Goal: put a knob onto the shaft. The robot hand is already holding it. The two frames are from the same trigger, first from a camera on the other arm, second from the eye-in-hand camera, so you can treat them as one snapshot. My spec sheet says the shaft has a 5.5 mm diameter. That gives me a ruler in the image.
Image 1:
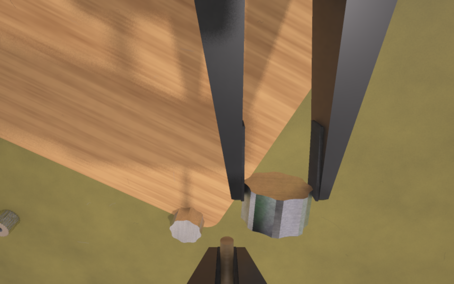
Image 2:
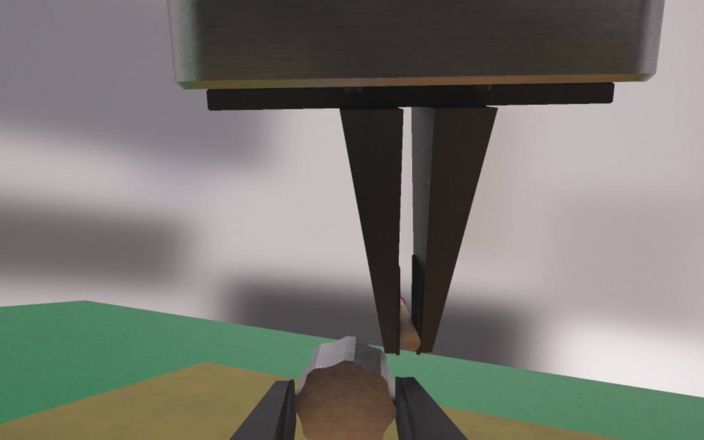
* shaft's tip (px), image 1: (226, 240)
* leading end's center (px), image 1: (273, 220)
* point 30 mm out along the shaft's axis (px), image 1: (226, 173)
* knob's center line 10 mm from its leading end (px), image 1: (276, 199)
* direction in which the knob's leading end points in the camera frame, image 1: [-0.07, 0.95, 0.30]
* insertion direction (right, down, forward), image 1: [0.00, 0.93, 0.36]
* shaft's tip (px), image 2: (411, 342)
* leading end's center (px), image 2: (347, 379)
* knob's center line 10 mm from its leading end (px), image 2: (346, 396)
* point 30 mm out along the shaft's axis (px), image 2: (427, 385)
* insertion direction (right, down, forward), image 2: [-0.02, -0.12, 0.99]
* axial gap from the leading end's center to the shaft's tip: 3 mm
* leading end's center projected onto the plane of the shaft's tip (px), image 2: (347, 375)
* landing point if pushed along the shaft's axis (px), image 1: (273, 225)
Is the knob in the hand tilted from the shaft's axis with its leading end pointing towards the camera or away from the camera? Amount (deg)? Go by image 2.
3 degrees towards
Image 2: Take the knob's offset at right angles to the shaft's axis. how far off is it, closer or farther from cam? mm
farther, 6 mm
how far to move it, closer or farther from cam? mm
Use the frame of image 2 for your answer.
closer, 6 mm
